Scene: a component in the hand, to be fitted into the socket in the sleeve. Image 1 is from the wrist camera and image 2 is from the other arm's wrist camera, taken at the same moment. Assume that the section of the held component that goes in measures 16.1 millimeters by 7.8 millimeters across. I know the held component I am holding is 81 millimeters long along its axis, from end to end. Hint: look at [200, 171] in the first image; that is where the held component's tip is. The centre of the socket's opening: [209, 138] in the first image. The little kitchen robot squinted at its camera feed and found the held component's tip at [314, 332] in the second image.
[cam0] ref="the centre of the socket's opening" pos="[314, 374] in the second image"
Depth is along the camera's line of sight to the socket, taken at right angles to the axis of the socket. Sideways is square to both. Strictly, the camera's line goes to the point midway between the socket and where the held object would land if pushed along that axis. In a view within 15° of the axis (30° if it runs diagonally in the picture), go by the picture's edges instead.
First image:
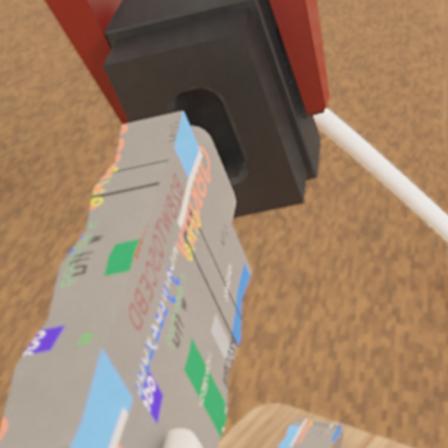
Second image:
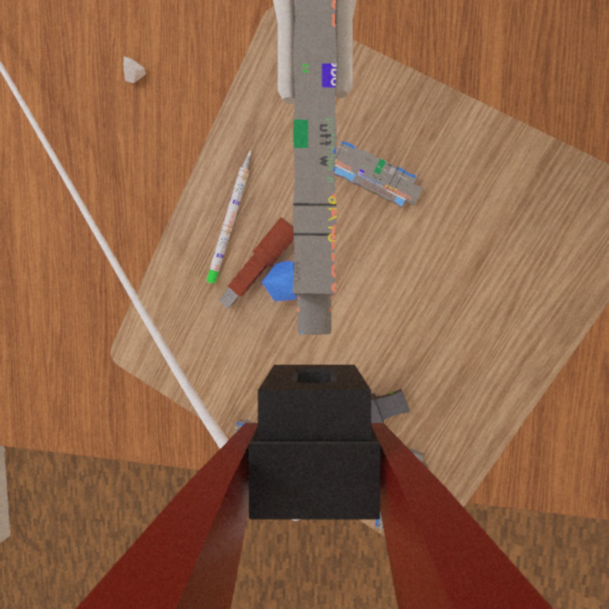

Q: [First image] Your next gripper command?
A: It's lined up and straight, so guide it straight in.

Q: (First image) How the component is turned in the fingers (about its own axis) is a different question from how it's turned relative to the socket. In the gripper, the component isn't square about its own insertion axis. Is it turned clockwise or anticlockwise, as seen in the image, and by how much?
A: anticlockwise, 12.9°

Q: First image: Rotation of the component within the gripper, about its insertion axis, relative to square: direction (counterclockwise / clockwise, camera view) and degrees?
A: counterclockwise, 12.9°
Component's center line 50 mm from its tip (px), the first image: [134, 403]
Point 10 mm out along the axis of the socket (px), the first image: [200, 170]
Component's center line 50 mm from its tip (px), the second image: [314, 122]
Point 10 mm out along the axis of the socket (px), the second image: [314, 332]
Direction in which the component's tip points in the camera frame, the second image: [0.00, 1.00, 0.00]
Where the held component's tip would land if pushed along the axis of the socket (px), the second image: [314, 374]
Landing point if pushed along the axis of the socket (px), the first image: [209, 138]
